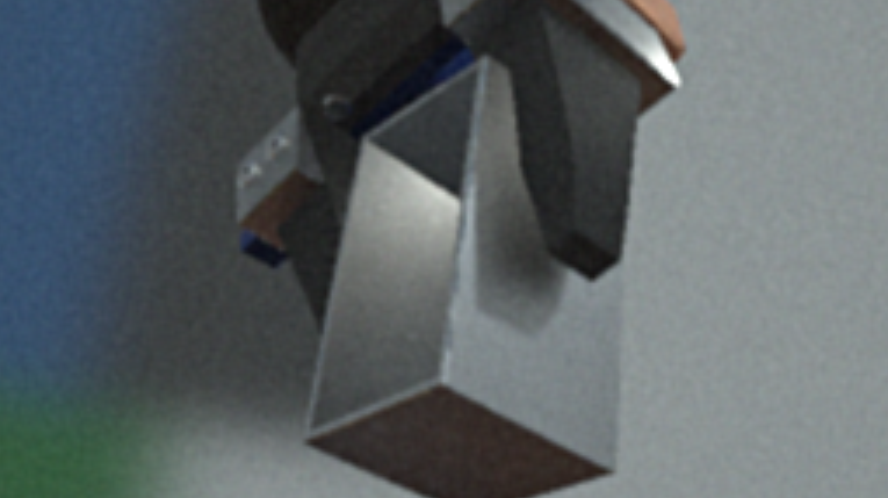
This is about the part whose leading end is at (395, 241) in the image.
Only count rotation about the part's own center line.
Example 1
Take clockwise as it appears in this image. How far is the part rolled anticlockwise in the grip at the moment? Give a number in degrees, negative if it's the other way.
-16
